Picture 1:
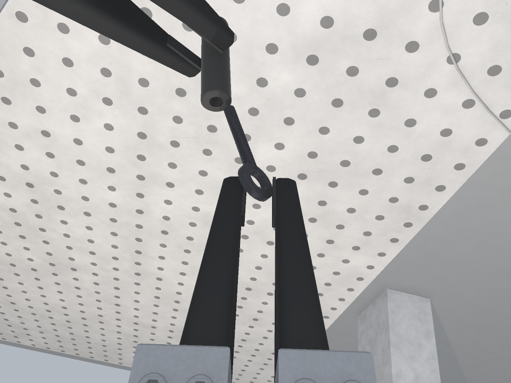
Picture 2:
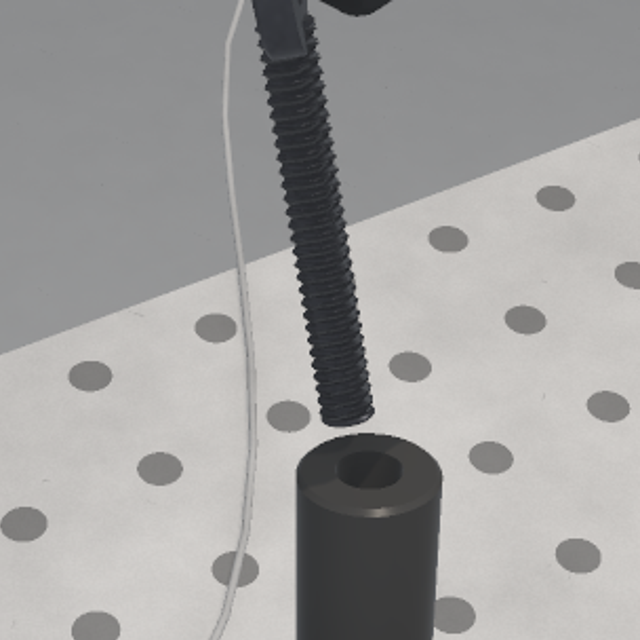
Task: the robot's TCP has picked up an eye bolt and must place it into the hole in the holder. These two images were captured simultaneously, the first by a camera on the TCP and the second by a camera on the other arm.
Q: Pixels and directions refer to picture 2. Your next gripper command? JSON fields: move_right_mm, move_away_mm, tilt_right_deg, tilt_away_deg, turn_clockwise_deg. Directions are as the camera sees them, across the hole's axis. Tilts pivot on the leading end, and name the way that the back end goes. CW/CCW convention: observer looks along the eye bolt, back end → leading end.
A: {"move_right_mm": 1.6, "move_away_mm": -4.4, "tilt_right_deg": 10, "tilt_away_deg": -10, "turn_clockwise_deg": 0}
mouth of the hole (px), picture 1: [216, 102]
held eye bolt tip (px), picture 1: [229, 109]
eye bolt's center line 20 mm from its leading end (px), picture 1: [245, 154]
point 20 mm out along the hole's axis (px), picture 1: [216, 149]
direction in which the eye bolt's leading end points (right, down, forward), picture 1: [-0.30, -0.81, 0.51]
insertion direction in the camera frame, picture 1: [-0.06, -0.84, 0.53]
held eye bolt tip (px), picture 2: [348, 417]
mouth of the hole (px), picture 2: [369, 469]
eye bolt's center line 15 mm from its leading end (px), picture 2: [314, 205]
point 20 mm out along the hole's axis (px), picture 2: [376, 195]
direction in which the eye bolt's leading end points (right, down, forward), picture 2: [0.16, 0.83, 0.53]
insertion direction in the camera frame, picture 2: [-0.01, 0.74, 0.68]
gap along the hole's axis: 1.5 mm
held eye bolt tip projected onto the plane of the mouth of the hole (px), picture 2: [347, 435]
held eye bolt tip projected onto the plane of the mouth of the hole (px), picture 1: [228, 105]
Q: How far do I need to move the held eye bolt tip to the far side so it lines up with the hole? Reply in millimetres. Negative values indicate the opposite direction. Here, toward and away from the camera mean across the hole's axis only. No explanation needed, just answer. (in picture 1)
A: -1.9
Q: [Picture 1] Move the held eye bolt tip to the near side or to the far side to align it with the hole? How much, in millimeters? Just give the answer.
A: 1.9 mm to the near side
